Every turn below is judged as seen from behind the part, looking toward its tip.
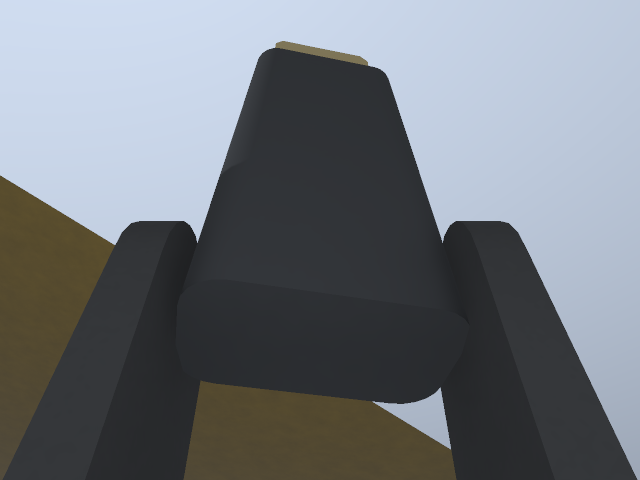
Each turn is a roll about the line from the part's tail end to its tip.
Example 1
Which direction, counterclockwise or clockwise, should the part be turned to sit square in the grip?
Counterclockwise
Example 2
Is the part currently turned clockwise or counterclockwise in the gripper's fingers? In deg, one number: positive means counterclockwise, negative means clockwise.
-12
